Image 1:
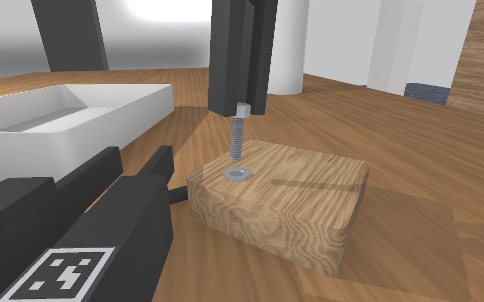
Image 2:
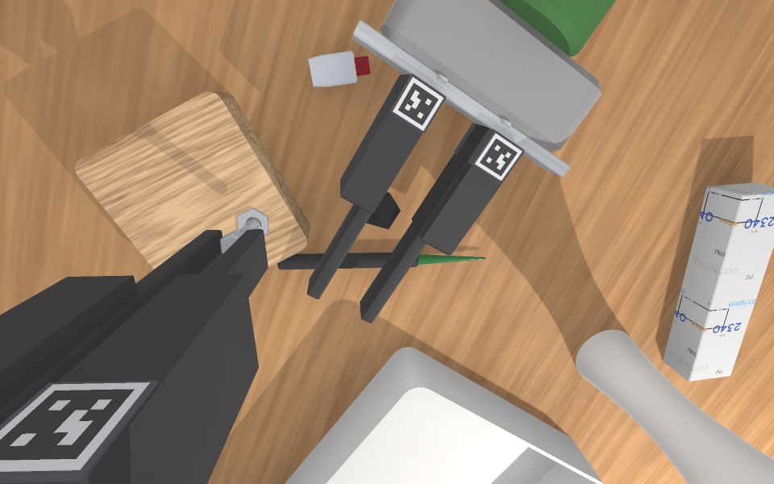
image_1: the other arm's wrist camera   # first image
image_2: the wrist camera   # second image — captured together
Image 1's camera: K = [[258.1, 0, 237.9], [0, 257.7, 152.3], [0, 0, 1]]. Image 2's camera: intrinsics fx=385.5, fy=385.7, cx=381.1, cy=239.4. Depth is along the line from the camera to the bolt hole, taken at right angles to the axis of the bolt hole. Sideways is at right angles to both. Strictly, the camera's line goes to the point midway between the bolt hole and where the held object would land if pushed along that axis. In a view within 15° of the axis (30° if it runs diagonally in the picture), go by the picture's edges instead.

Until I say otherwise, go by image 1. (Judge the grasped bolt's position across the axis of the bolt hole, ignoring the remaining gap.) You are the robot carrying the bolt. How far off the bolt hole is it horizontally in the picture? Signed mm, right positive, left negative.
-0.7 mm

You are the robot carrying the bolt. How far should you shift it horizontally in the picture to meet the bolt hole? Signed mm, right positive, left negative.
+0.7 mm

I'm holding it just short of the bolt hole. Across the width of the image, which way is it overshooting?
To the left.

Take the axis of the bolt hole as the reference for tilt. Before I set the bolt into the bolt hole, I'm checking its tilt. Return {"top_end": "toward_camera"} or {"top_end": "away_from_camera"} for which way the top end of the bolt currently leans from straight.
{"top_end": "away_from_camera"}

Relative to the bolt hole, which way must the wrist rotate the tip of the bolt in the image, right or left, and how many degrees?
Right, 5.6 degrees

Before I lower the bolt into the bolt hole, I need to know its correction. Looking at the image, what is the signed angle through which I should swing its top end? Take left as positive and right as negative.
5.6°

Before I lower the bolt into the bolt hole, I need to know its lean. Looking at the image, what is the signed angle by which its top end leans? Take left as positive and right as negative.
-5.6°

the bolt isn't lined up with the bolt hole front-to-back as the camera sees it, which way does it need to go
back, away from the camera

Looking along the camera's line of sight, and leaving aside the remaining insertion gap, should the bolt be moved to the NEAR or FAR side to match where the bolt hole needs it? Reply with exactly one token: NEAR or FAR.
FAR
